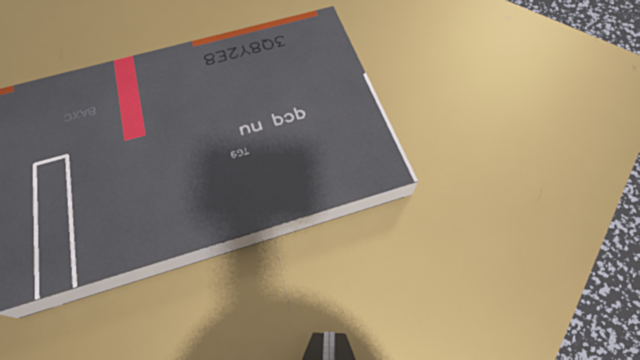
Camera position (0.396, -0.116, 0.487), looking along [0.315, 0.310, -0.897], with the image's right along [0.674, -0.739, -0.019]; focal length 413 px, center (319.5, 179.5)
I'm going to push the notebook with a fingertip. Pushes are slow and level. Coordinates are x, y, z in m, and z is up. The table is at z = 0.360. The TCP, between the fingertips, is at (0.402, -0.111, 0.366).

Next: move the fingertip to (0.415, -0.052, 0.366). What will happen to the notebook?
It slides along with almost no turn.
